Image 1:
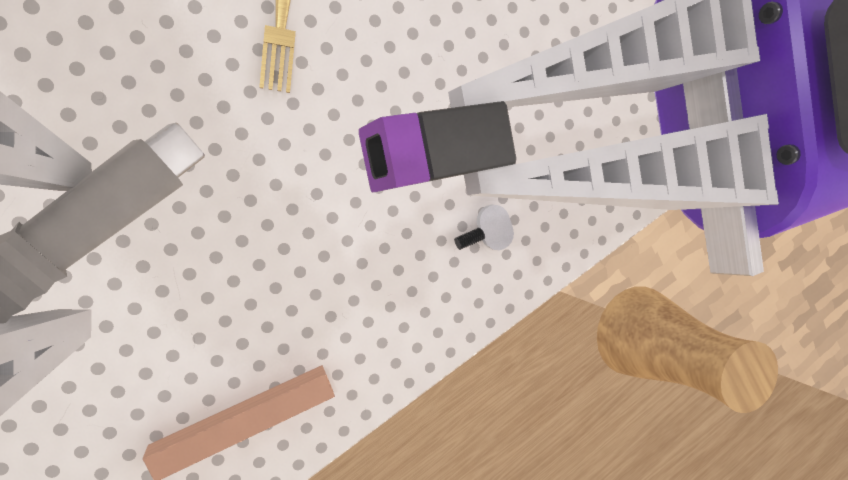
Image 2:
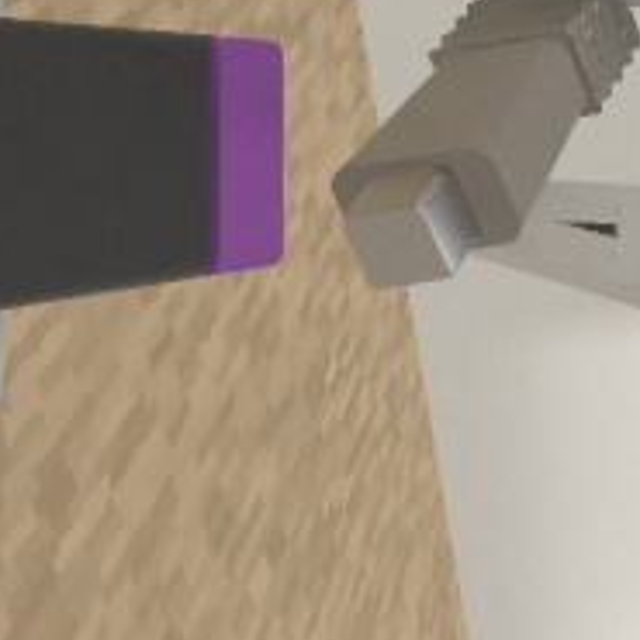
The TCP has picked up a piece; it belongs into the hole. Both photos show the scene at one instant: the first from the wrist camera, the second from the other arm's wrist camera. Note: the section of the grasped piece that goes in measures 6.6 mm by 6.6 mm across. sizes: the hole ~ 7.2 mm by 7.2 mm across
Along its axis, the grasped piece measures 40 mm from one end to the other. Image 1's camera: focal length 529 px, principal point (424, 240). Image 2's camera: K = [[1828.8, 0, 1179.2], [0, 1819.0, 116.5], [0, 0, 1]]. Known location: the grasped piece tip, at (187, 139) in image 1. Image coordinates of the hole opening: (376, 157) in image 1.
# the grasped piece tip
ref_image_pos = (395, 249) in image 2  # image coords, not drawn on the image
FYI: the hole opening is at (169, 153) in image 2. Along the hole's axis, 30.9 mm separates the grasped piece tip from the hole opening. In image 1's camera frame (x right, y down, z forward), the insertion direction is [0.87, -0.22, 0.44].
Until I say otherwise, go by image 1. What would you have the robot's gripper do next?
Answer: Swing the piece's back end 29° toward the top of the picture and 5° away from the viewer, pivoting on its tip. Turn it 11° anticlockwise, as seen from its back end. Move the piece 7.5 mm toward the bottom of the picture and 1.6 mm toward the viewer. Then guide it straight in.

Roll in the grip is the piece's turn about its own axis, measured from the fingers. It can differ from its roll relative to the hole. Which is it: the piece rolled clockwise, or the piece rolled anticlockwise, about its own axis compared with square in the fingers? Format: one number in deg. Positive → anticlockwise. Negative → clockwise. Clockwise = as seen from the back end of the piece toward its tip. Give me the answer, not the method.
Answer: -10
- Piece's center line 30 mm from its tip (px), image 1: (12, 270)
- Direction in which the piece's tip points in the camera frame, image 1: [0.65, -0.67, 0.35]
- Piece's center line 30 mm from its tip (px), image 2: (533, 58)
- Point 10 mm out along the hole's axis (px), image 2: (260, 149)
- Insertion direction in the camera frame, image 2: [0.00, 0.00, -1.00]
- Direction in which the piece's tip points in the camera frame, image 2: [-0.02, 0.49, -0.87]
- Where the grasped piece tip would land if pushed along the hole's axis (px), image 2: (155, 290)
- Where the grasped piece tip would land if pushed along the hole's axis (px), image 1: (366, 116)

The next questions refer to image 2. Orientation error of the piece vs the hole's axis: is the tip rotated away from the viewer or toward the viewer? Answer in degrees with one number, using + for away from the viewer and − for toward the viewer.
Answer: +5
